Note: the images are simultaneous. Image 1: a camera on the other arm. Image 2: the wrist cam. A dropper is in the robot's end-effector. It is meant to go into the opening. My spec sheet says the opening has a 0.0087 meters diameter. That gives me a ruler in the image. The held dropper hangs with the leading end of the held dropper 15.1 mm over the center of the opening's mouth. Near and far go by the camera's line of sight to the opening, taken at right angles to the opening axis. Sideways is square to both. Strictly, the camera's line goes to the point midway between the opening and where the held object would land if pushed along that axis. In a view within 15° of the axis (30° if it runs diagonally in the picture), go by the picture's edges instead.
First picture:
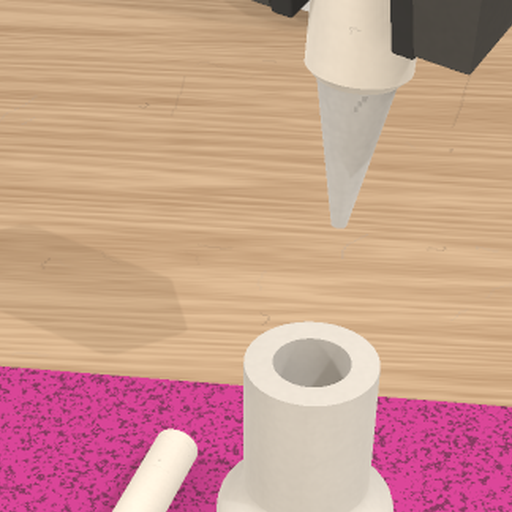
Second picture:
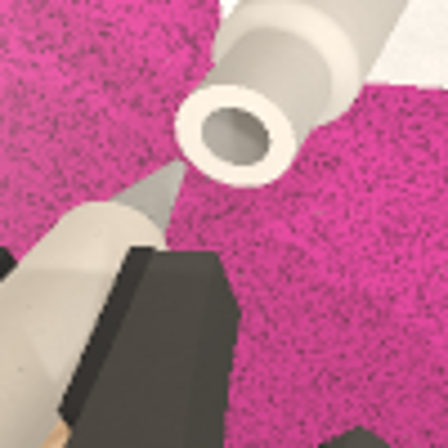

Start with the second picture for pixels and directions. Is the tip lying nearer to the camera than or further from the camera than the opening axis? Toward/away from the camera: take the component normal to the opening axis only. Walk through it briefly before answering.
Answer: The second picture: tip at [178, 166], opening at [235, 137]
The first picture: tip at [338, 224], opening at [312, 362]
Let g be the gap along the axis, d the offset away from the second picture's camera, and s the offset to the right in the second picture
s ≈ -3.2 mm
In the second picture it looks 6.1 mm out along the axis: 0.59 g + 0.81 d + 0.02 s = 6.1
In the first picture it looks 14.5 mm out along the axis: 0.79 g - 0.21 d - 0.58 s = 14.5
Solving: g = 15.1 mm, d = -3.4 mm
Final answer: Nearer
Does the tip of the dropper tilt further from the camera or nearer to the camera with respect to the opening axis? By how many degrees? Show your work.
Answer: If it were straight, the dropper would be seen about 39° from end-on
It's seen about 35° from end-on
Its rear end leans 39 - 35 = 4° nearer to the camera, so its tip points further from the camera
Final answer: 4° further
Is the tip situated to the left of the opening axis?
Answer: Yes
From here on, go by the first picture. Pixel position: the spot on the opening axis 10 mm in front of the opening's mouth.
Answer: [315, 286]
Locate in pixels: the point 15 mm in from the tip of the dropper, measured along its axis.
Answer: [356, 88]
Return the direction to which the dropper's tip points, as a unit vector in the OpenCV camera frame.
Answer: [-0.09, 0.76, 0.65]
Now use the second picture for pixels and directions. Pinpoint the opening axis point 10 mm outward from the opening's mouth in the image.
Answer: [206, 177]
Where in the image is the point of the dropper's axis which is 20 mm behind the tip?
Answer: [100, 262]
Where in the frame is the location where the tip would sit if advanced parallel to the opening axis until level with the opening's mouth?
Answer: [226, 105]
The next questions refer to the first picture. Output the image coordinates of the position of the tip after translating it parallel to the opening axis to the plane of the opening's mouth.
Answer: [331, 340]
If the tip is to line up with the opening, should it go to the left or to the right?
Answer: Left
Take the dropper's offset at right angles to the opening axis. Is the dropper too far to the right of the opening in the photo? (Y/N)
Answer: Y
